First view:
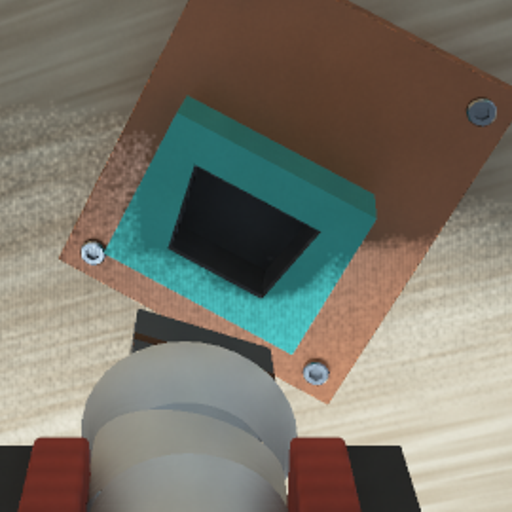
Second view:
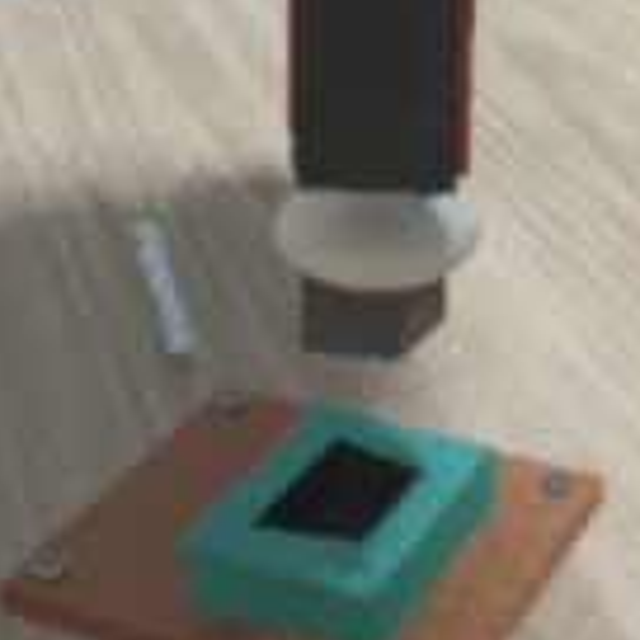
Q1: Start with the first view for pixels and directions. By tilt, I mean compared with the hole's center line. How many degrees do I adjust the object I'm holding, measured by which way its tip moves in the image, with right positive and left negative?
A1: 10°

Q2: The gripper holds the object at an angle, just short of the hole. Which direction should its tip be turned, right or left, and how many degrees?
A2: Right, 10 degrees

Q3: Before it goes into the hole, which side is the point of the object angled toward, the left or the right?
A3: It's angled toward the left.

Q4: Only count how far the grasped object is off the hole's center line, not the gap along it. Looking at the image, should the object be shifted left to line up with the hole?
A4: No

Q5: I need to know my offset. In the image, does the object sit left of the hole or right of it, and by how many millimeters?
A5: Left of it, 2 mm

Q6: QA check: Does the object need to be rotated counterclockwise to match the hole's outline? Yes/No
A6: No

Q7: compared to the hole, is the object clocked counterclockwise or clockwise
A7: counterclockwise

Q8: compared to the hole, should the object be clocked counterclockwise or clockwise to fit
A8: clockwise

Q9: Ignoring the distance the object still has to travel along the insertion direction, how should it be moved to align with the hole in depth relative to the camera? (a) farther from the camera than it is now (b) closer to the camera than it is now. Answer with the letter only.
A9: b

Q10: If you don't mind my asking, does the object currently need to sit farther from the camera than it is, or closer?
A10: closer

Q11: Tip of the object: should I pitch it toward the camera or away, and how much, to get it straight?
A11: Away, 2°

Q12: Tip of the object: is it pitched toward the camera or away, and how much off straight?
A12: Toward, 2°
